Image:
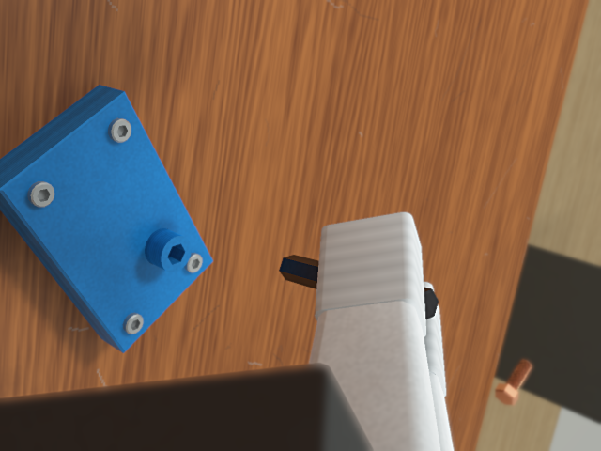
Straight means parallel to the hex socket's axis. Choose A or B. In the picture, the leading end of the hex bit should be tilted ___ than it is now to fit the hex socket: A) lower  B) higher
B

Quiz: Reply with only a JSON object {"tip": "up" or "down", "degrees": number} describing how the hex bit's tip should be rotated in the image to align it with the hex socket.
{"tip": "up", "degrees": 4}

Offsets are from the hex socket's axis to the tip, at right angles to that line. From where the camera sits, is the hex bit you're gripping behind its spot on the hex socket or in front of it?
In front

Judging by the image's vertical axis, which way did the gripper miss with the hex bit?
Up

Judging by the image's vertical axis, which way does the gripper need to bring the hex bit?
Down

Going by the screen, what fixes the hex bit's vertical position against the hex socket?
Bring it lower

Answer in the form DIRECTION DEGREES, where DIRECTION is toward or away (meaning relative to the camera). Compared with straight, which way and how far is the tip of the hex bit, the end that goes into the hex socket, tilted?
away 16
